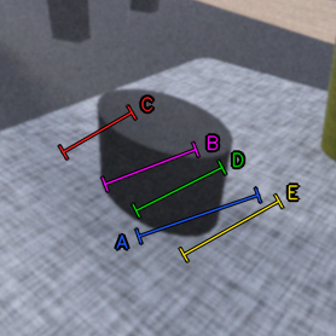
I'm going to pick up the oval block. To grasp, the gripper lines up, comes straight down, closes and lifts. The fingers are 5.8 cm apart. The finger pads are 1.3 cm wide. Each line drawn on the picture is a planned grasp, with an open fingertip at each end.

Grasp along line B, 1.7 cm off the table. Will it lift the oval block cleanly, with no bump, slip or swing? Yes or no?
Yes
